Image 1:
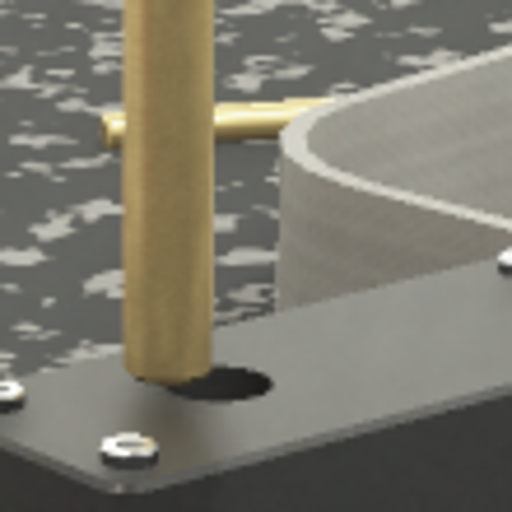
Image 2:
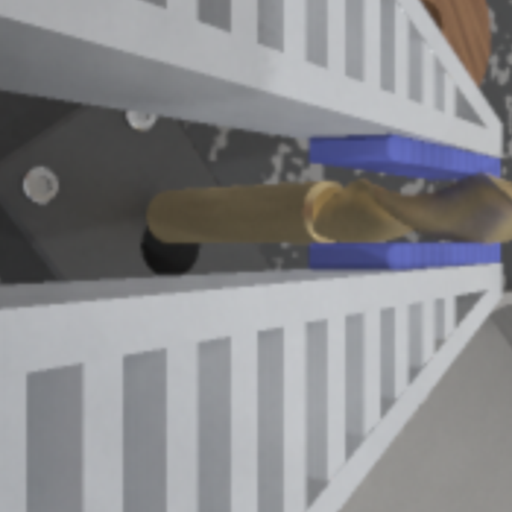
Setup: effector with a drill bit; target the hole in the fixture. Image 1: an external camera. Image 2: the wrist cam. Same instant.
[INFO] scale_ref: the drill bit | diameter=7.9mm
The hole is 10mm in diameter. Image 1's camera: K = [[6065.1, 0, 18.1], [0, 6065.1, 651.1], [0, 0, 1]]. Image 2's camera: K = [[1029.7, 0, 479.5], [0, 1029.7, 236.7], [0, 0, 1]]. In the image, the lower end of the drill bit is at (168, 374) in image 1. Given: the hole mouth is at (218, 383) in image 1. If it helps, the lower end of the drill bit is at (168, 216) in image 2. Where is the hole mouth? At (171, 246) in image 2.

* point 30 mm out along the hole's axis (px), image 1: (222, 60)
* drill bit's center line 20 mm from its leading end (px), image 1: (168, 159)
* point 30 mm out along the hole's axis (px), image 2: (285, 249)
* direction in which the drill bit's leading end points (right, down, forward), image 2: [-0.72, 0.00, 0.69]
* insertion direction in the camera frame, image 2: [-0.72, -0.01, 0.70]
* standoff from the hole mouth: 1.3 mm
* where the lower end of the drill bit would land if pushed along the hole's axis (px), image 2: (163, 216)
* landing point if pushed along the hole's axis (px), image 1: (168, 388)
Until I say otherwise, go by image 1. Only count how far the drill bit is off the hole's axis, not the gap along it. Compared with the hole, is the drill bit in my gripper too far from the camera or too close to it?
It's too close to the camera.
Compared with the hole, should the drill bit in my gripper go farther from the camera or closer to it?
It should go farther from the camera.
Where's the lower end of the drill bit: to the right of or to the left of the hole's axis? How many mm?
4.5 mm left
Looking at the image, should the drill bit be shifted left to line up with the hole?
No
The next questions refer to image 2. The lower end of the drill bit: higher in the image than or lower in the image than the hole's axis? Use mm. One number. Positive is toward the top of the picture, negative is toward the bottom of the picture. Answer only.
4.5
